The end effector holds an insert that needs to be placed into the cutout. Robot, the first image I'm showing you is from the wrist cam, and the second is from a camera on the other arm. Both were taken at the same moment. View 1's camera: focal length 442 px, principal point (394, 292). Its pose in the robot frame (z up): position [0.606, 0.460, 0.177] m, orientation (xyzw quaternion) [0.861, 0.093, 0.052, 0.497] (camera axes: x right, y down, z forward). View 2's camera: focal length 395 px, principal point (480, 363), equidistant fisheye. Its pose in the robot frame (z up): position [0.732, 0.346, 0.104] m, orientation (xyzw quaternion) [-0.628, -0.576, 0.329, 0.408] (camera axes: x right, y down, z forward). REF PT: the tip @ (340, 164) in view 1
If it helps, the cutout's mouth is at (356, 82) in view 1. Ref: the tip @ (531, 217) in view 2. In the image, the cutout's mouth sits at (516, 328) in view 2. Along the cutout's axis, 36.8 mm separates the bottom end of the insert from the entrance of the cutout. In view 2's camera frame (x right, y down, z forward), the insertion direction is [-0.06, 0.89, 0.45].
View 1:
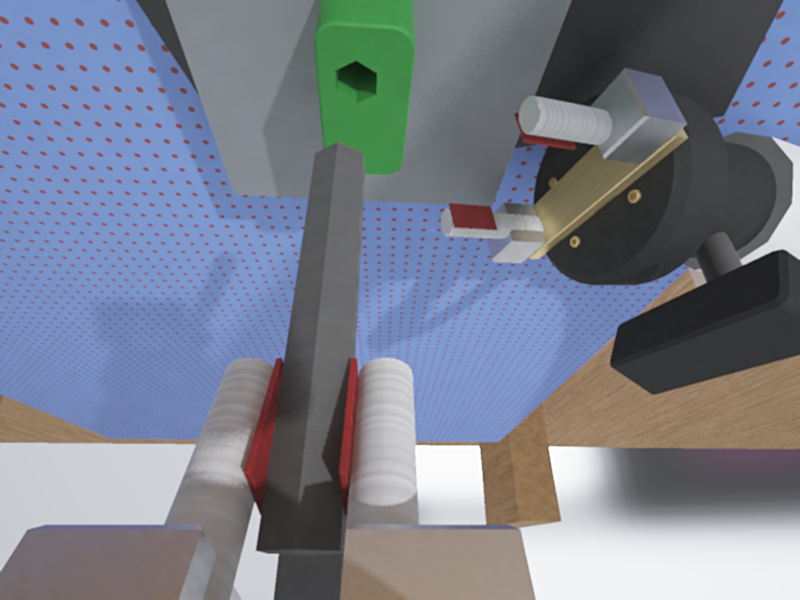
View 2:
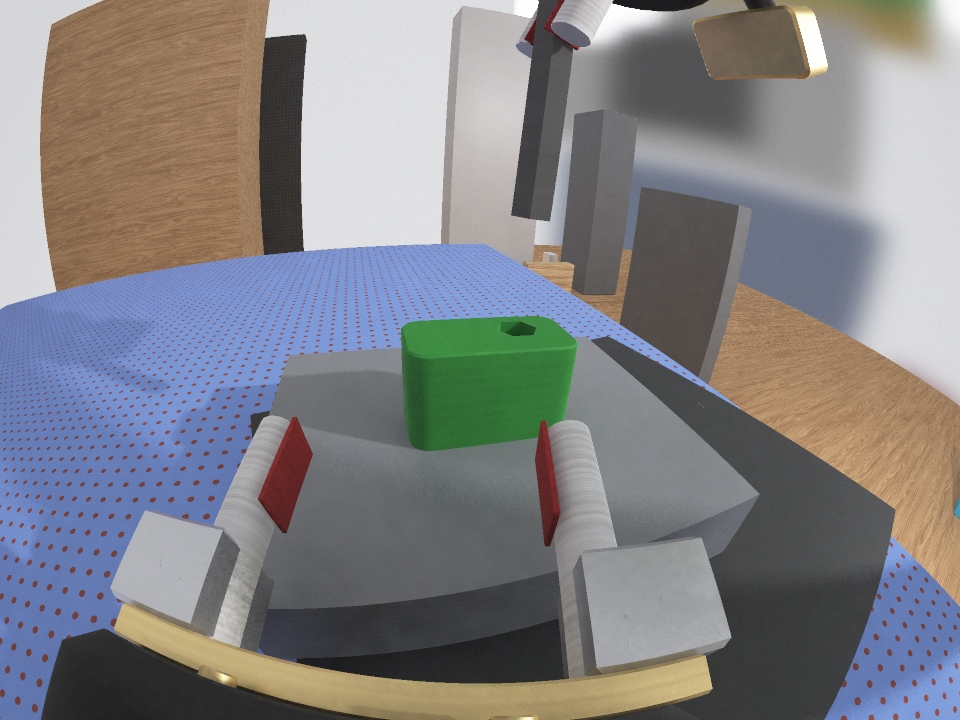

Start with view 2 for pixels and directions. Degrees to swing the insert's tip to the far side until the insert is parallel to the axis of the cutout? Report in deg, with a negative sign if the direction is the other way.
1
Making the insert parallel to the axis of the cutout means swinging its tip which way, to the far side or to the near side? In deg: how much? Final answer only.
Far side, 1 degree
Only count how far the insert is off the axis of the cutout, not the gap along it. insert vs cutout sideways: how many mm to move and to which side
1.3 mm, left
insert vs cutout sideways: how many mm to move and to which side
1.3 mm, left
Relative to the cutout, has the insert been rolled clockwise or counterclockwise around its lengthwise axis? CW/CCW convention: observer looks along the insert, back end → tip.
Counterclockwise
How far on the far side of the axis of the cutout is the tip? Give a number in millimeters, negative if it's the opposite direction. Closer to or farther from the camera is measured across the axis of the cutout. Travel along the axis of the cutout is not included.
3.0
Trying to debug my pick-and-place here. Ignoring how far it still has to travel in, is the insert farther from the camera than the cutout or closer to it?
Farther
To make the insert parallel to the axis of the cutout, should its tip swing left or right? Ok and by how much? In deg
Right, 3 degrees
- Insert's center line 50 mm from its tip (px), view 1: (323, 338)
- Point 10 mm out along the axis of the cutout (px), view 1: (354, 104)
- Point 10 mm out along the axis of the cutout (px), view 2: (519, 300)
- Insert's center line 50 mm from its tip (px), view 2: (551, 67)
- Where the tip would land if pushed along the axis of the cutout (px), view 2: (520, 325)
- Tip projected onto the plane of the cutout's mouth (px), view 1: (348, 75)
